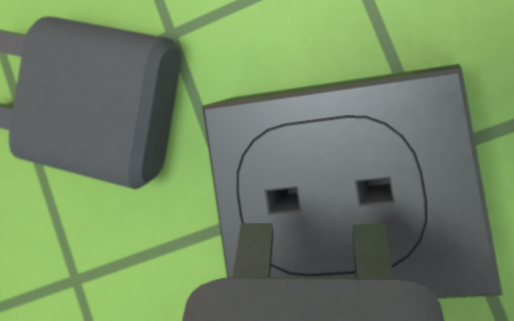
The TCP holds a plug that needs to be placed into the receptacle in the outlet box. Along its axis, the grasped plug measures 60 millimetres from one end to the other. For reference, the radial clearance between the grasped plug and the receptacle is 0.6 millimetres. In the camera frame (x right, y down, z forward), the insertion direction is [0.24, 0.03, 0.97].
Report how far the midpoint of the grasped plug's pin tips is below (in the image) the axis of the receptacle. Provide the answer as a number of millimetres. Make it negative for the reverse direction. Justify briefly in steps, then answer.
Tip at (312, 229), receptacle at (327, 196)
Gap along the axis ≈ 19.3 mm
Pushed straight in, it lands at (331, 202)
Its miss has a component of 5.6 px toward the bottom of the picture
Scale that way ≈ 4.35 px/mm
Offset = 5.6 / 4.35 = 1.3 mm
Final answer: +1.3
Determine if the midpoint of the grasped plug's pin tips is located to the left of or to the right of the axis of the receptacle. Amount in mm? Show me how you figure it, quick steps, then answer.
Tip at (312, 229), receptacle at (327, 196)
Gap along the axis ≈ 19.3 mm
Pushed straight in, it lands at (331, 202)
Its miss has a component of 3.5 px right
Scale that way ≈ 4.24 px/mm
Offset = 3.5 / 4.24 = 0.8 mm
Final answer: right, 0.8 mm
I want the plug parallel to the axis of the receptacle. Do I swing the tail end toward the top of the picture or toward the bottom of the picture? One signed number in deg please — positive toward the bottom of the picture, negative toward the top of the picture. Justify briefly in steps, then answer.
Tip at (312, 229)
10 mm back along its center line: (312, 270)
If it were straight, that would be at (300, 247)
The difference has a component of 24.8 px toward the bottom of the picture
At about 5.58 px/mm, that's 24.8 / 5.58 = 4.4 mm
Its tail end leans asin(4.4 / 10) = 26° that way, so its tip points toward the top of the picture
Final answer: -26
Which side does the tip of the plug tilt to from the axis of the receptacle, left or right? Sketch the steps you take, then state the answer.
Tip at (312, 229)
10 mm back along its center line: (312, 270)
If it were straight, that would be at (300, 247)
The difference has a component of 10.7 px right
At about 5.38 px/mm, that's 10.7 / 5.38 = 2.0 mm
Its tail end leans asin(2.0 / 10) = 12° that way, so its tip points left
Final answer: left
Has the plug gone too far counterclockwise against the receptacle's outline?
No
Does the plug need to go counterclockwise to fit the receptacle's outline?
Yes
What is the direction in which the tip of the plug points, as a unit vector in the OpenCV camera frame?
[0.02, -0.41, 0.91]
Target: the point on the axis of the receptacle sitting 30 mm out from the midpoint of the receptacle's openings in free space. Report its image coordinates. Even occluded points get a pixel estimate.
(295, 241)
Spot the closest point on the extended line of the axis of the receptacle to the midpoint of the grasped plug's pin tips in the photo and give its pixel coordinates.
(308, 222)
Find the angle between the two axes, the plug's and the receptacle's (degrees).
29°
